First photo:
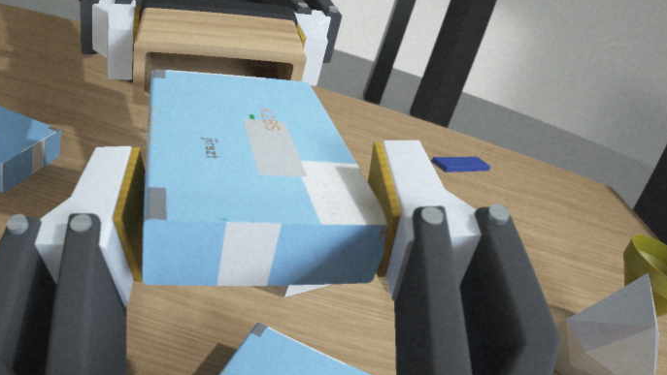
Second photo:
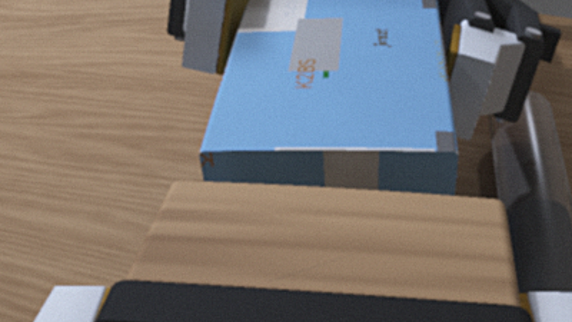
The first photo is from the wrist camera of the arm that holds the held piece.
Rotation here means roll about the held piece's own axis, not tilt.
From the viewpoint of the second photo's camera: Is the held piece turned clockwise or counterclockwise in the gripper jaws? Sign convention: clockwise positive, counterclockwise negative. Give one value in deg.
-11
